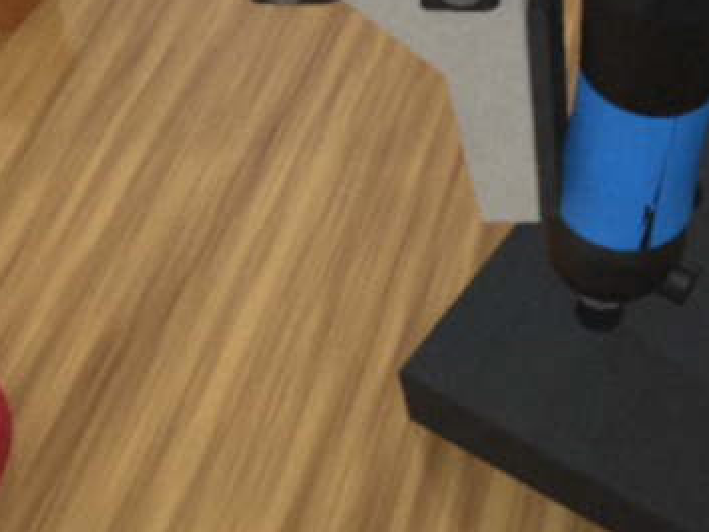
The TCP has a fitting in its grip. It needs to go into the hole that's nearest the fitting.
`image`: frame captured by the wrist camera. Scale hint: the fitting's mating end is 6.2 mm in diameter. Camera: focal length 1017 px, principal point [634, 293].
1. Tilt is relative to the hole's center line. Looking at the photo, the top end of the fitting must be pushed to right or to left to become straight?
left

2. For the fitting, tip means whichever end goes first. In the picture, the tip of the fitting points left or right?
left
